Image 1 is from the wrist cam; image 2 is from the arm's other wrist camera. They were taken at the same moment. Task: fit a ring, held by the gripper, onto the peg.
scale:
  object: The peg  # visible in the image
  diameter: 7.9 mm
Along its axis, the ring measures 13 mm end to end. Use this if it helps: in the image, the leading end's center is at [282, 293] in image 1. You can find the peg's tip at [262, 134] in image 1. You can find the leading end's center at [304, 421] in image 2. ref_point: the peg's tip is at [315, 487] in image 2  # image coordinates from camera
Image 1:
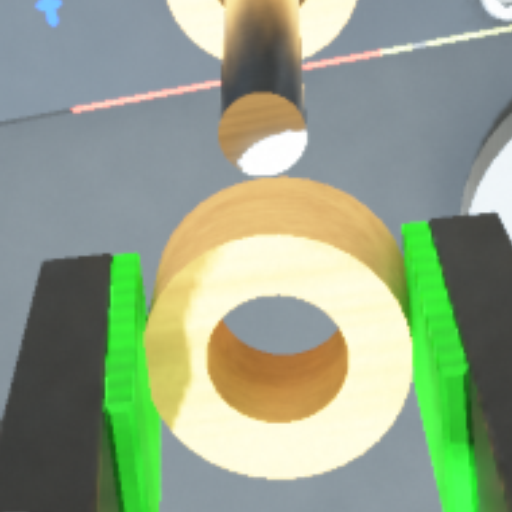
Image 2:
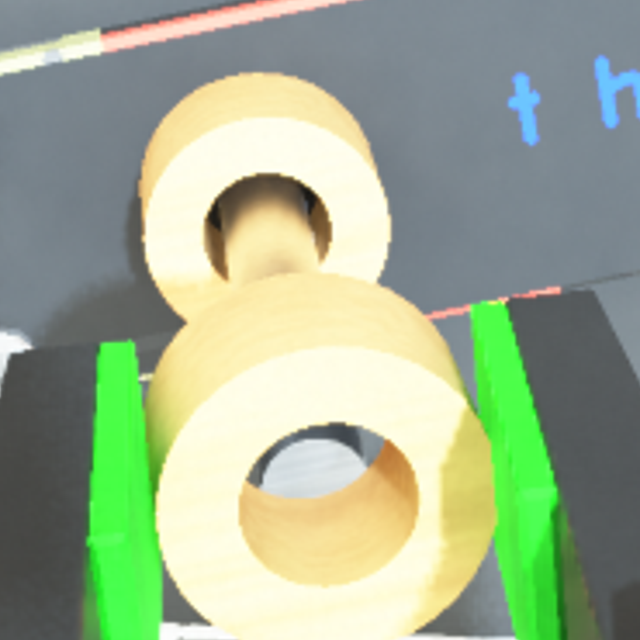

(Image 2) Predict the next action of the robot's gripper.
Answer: Swing the ring's tail end 2° left, pivoting on its leading end. Move the ring 10.8 mm to the far side. Then slide it straight on.
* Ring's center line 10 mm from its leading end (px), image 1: [278, 343]
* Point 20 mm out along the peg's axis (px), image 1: [262, 219]
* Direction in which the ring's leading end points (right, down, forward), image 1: [0.03, -0.40, 0.92]
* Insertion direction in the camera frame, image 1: [-0.02, -0.40, 0.92]
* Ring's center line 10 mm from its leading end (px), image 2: [323, 485]
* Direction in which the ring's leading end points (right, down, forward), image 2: [-0.14, -0.39, 0.91]
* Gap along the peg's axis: 11.3 mm
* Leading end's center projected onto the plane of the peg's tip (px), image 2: [291, 355]
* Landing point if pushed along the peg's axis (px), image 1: [281, 243]
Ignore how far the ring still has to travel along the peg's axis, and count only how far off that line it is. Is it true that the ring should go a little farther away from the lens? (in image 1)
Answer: No
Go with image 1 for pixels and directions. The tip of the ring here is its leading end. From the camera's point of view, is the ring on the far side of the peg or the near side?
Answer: The far side
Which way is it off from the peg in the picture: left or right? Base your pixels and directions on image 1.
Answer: Right
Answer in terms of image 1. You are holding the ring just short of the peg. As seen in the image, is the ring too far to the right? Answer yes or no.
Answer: Yes
